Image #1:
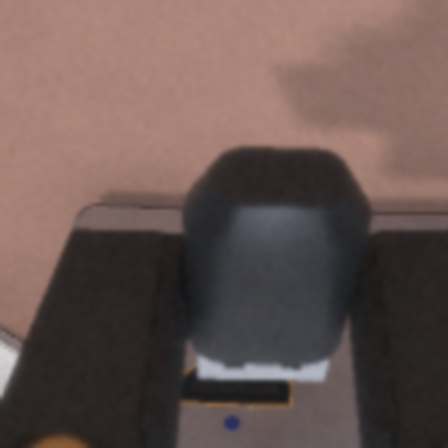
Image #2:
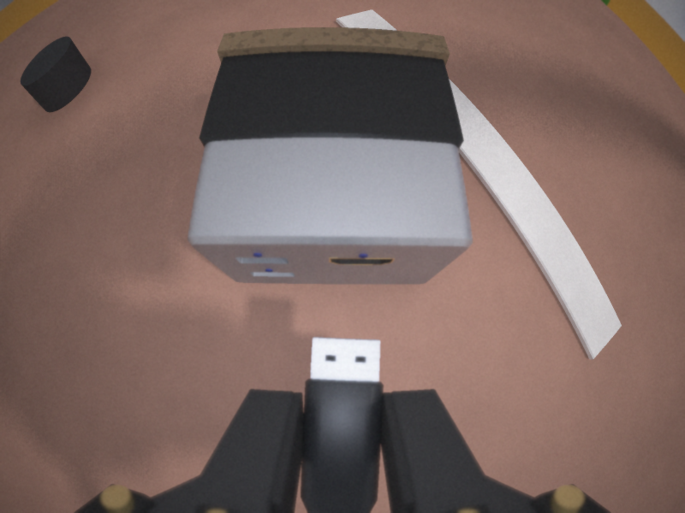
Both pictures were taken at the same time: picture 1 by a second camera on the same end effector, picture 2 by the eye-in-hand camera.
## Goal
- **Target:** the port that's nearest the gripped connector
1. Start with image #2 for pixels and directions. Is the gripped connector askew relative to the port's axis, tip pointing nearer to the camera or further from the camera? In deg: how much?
Further, 2°
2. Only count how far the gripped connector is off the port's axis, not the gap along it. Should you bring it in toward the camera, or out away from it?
Out away from it
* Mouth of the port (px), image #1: [233, 386]
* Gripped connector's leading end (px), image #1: [261, 362]
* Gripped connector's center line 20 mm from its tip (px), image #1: [269, 288]
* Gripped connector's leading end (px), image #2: [346, 339]
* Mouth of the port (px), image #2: [361, 261]
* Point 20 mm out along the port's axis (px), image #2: [362, 345]
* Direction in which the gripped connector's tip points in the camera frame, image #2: [0.04, -0.95, 0.32]
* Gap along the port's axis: 18.7 mm
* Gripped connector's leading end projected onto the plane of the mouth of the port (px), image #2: [346, 255]
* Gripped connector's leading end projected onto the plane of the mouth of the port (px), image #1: [262, 419]
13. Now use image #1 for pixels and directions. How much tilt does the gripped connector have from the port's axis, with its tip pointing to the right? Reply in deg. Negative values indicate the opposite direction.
-2
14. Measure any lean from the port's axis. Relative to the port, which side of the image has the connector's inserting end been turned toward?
Left
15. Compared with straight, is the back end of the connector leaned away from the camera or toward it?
Toward the camera
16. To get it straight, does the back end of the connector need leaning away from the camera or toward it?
Away from the camera
